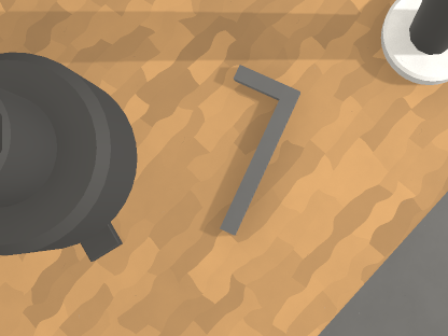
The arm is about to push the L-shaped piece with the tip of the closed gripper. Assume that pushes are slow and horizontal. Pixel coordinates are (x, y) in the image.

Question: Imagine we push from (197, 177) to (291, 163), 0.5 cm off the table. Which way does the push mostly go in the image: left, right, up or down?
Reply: right

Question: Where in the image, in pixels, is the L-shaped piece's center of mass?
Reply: (260, 140)

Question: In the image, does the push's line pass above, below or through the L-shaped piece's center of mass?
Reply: Below it

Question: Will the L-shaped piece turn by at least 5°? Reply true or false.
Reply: true
